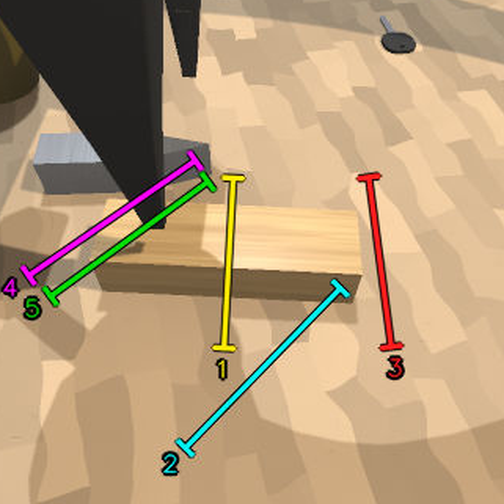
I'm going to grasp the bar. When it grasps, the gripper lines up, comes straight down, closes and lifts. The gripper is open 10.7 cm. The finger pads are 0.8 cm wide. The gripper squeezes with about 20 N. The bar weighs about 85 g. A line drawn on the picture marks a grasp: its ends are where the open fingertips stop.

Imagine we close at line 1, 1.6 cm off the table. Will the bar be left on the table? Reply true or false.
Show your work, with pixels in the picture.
Open fingertips: (224, 348) and (233, 178)
Way in: clear.
The fingers overlap it by 1.2 cm from their tips.
Width at the pads: 3.9 cm
Once gripped, the pads press on it head-on.
Weight: about 85 g
Center of mass: (230, 251), 0.1 cm horizontally from the middle of where it's gripped
The pads can hold that.
Answer: false
